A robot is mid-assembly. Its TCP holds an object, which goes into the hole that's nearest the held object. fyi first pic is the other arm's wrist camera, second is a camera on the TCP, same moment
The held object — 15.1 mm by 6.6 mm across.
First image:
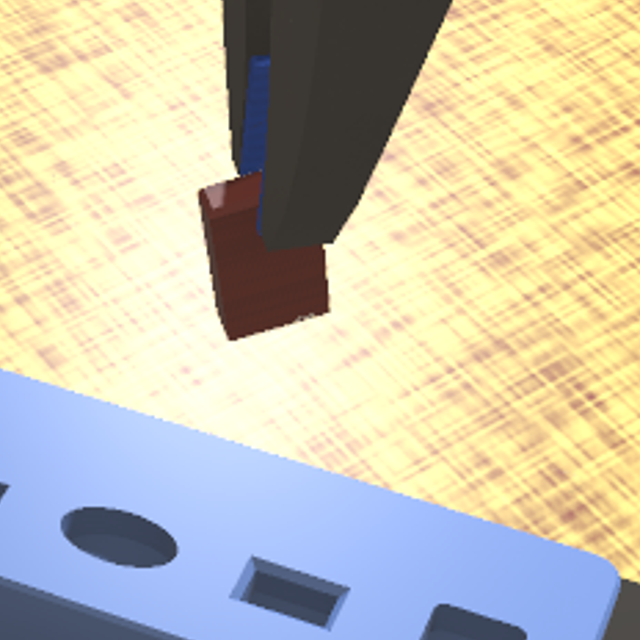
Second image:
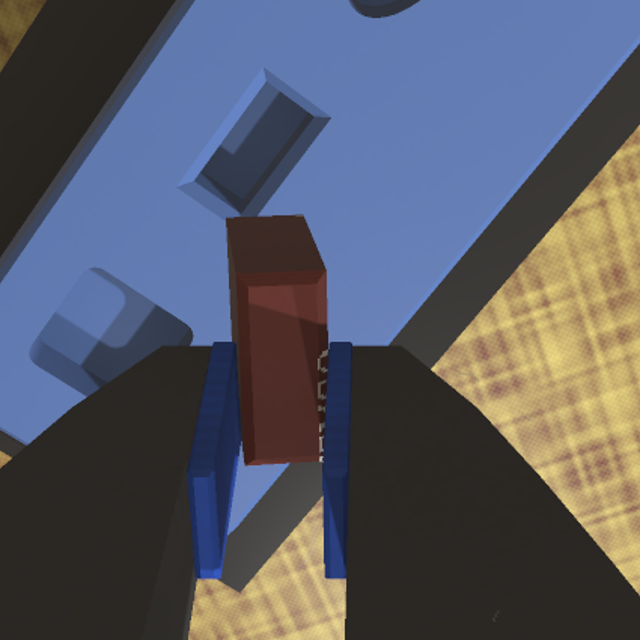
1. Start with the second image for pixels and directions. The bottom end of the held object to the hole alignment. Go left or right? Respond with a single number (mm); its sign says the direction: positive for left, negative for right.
+2.7

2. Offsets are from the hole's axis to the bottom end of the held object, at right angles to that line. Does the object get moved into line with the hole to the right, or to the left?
left

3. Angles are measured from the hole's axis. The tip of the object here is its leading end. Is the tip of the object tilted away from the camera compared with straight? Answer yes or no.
yes

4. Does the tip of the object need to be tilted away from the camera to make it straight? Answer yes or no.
no

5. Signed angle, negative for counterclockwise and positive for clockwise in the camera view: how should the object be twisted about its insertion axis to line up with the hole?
38°

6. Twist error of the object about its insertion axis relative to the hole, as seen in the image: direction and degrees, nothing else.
counterclockwise 38°

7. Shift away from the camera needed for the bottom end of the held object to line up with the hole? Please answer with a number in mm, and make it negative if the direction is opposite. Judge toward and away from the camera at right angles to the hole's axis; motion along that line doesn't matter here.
+4.4

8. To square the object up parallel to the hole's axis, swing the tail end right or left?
left

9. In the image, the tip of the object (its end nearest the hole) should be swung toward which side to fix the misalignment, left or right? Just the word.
right

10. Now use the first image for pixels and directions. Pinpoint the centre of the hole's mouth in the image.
[289, 593]

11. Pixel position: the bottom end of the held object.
[273, 317]

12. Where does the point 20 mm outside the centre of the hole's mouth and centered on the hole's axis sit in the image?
[295, 512]

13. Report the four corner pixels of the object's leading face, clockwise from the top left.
[224, 319], [313, 293], [323, 314], [233, 341]

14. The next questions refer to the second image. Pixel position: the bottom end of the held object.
[267, 298]

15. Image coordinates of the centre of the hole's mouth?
[253, 152]

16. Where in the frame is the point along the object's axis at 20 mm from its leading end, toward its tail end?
[284, 369]

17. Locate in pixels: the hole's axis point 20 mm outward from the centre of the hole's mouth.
[247, 204]

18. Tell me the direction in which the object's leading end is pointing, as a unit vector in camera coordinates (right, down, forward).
[-0.13, -0.36, 0.92]

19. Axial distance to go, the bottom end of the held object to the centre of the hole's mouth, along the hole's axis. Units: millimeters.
57.5 mm

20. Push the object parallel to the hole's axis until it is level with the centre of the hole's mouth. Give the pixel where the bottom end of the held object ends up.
[277, 120]

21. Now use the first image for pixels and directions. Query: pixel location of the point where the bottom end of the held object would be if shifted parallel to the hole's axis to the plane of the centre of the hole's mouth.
[262, 583]
